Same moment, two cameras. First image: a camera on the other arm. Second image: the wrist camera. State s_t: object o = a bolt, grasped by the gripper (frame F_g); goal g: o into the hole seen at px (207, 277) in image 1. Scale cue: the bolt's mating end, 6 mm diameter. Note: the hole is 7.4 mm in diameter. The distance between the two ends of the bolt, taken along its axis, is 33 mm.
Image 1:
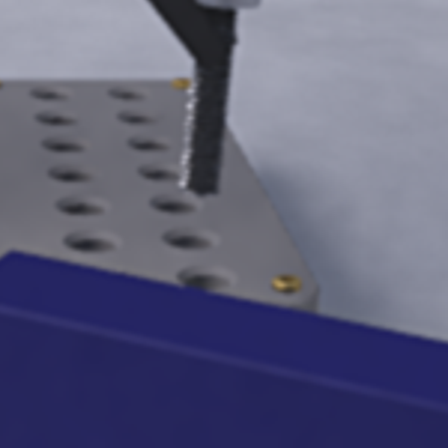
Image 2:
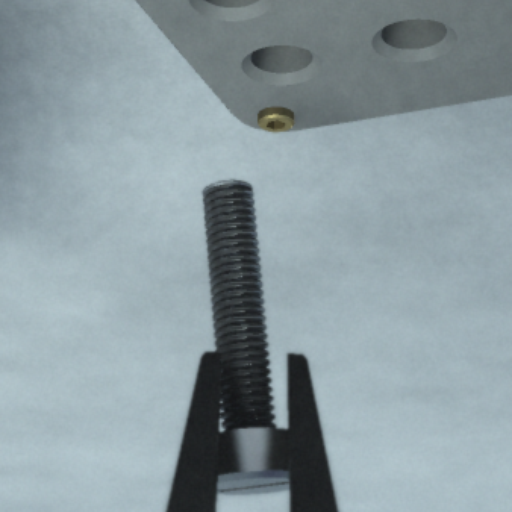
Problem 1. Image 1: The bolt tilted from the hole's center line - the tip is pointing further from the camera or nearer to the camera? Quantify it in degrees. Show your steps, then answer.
If it were straight, the bolt would be seen about 70° from end-on
It's seen about 74° from end-on
Its rear end leans 74 - 70 = 4° further from the camera, so its tip points nearer to the camera
Final answer: 4° nearer
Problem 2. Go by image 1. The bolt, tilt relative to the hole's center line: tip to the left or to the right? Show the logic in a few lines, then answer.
Tip at (199, 191)
20 mm back along its center line: (213, 56)
If it were straight, that would be at (202, 58)
The difference has a component of 11.2 px to the right
At about 7.1 px/mm, that's 11.2 / 7.1 = 1.6 mm
Its rear end leans asin(1.6 / 20) = 5° that way, so its tip points to the left
Final answer: left
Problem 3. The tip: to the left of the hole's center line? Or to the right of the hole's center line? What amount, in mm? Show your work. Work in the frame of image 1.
Tip at (199, 191), hole at (207, 277)
Gap along the axis ≈ 16.3 mm
Pushed straight in, it lands at (196, 292)
Its miss has a component of 10.1 px to the left
Scale that way ≈ 6.54 px/mm
Offset = 10.1 / 6.54 = 1.5 mm
Final answer: 1.5 mm left
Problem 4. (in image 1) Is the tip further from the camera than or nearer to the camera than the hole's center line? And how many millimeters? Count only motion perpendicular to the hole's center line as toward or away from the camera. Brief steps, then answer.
Image 1: tip at (199, 191), hole at (207, 277)
Image 2: tip at (227, 188), hole at (281, 65)
Let g be the gap along the axis, d the offset away from image 1's camera, and s the offset to the right in image 1
s ≈ -1.5 mm
In image 1 it looks 12.5 mm out along the axis: 0.92 g + 0.4 d = 12.5
In image 2 it looks -6.2 mm across the axis (right is positive): 0.99 d + 0.17 s = -6.2
Solving: g = 16.2 mm, d = -6.0 mm
Final answer: 6.0 mm nearer
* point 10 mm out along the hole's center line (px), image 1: (209, 217)
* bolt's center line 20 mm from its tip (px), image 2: (243, 363)
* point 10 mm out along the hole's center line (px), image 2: (282, 141)
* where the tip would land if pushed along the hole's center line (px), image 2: (229, 64)
